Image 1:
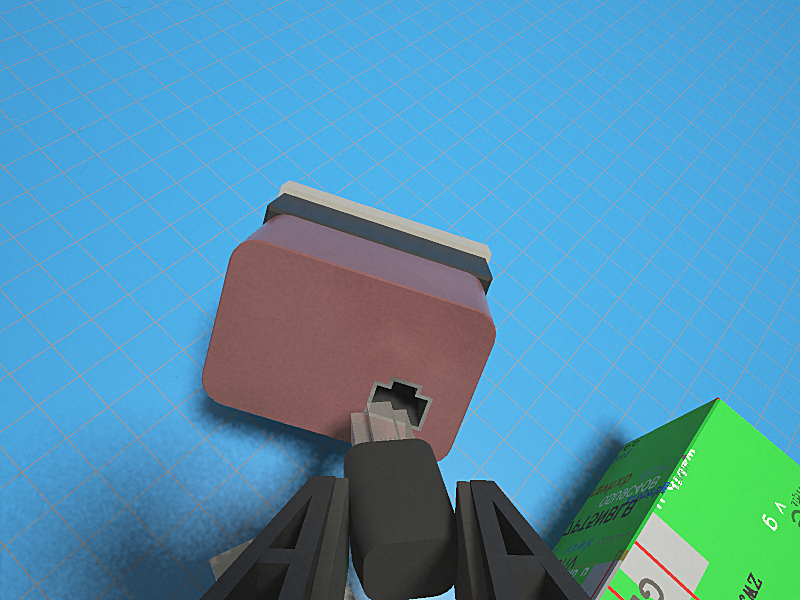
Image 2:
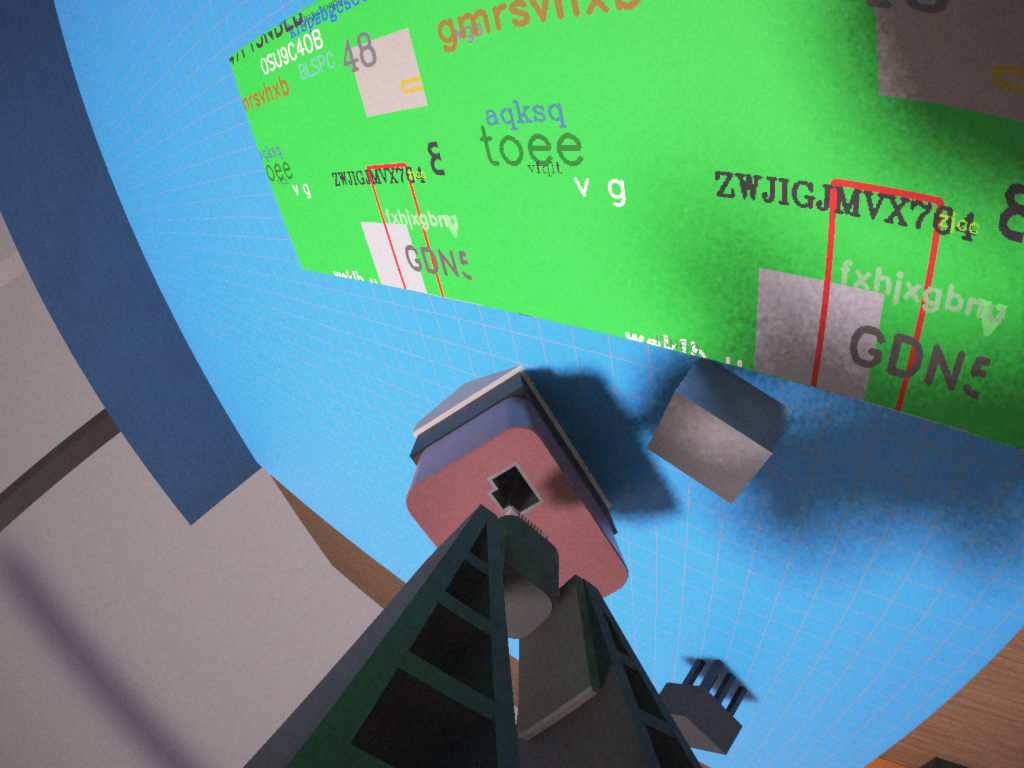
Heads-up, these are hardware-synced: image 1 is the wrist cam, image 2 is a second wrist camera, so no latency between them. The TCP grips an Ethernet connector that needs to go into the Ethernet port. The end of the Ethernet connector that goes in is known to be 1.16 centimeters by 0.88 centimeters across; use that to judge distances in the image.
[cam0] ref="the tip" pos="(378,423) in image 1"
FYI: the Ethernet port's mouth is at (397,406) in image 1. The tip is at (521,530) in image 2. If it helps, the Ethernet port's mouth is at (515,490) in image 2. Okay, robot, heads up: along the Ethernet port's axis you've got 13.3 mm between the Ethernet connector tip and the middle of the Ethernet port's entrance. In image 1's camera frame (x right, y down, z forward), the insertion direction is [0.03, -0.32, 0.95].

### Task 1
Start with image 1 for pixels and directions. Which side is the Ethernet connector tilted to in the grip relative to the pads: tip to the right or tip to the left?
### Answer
left

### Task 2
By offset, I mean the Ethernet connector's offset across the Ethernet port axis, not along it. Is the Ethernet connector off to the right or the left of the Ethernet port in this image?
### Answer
The left

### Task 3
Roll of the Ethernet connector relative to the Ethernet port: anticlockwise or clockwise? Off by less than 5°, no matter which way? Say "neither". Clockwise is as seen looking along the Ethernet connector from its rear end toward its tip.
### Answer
anticlockwise

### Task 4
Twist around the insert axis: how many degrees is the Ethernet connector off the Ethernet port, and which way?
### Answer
17°, counterclockwise

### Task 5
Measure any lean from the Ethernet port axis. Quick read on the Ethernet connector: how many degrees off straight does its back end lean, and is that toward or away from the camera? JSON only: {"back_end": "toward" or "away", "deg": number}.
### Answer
{"back_end": "away", "deg": 2}

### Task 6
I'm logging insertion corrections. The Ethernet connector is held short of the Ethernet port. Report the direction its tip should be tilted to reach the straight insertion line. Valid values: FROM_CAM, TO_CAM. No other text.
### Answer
FROM_CAM

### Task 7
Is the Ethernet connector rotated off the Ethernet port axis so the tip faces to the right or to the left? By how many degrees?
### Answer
11° left

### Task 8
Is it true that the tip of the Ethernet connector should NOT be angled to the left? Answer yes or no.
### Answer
yes

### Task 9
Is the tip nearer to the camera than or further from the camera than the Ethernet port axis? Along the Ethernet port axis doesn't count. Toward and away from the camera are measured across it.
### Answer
nearer

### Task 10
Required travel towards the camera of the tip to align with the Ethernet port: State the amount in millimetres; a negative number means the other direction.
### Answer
-2.7
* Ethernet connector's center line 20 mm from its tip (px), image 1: (392,486)
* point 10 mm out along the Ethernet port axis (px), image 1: (396,428)
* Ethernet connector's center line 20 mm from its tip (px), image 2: (515,561)
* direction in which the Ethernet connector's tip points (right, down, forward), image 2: [0.08, -0.07, 0.99]
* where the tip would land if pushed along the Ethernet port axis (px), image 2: (519,505)
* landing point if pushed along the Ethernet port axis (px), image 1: (382,394)
